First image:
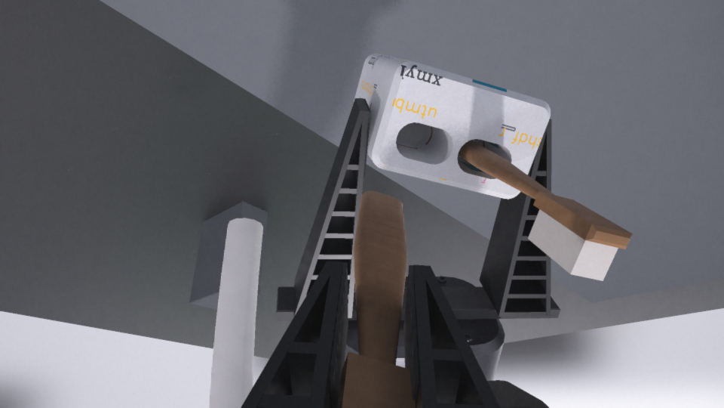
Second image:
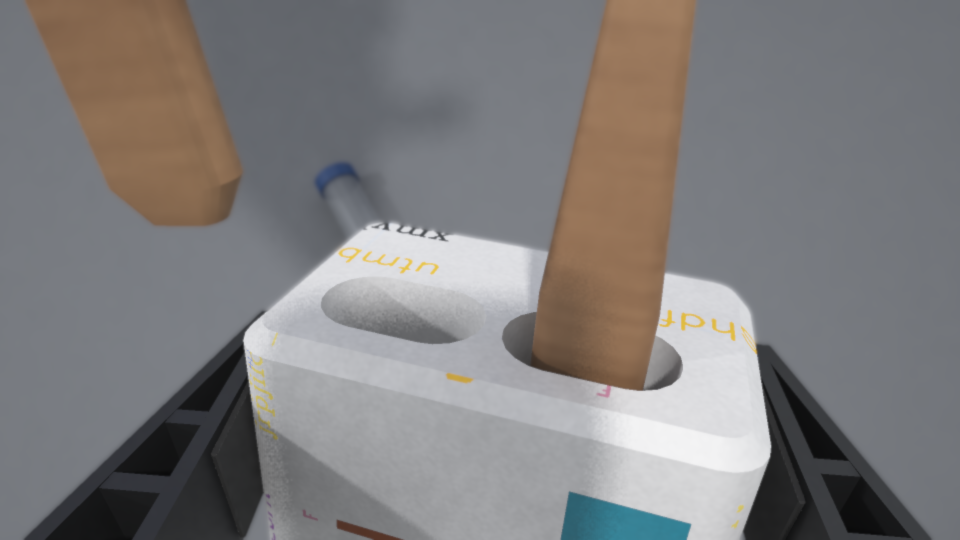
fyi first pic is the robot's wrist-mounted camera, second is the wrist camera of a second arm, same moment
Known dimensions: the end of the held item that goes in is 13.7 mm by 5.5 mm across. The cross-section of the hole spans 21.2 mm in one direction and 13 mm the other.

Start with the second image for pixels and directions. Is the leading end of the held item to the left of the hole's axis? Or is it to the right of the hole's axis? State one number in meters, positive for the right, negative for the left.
-0.0215
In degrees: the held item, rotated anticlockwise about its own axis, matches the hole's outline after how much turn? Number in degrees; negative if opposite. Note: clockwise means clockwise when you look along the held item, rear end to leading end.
+1.0
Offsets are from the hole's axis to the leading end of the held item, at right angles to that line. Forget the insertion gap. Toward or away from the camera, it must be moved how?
Away from the camera
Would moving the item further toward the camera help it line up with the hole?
No
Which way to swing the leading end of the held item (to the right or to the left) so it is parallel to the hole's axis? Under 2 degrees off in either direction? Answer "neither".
left
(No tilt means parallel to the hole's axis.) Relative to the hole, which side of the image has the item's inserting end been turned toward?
Right
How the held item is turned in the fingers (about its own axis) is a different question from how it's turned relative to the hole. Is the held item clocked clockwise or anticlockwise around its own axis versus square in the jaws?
clockwise
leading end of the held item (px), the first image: (382, 198)
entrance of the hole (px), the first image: (424, 143)
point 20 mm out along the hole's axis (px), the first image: (442, 157)
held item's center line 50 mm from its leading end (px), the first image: (379, 272)
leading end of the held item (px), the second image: (191, 218)
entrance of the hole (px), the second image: (403, 307)
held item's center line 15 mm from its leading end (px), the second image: (127, 55)
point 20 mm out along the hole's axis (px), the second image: (404, 154)
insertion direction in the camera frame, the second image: [-0.06, 0.88, 0.47]
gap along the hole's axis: 0.0169 m
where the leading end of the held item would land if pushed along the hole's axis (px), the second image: (214, 364)
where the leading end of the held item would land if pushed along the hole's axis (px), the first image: (373, 183)
